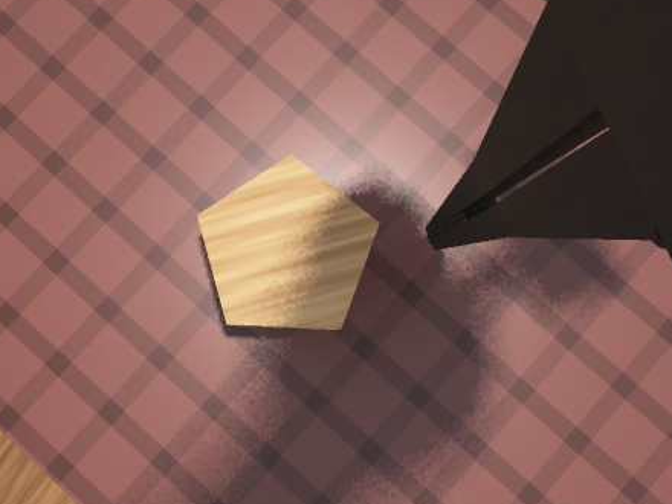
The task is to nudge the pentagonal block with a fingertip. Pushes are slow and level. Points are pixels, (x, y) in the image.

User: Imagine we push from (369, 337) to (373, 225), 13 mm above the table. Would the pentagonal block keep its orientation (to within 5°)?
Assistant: No.
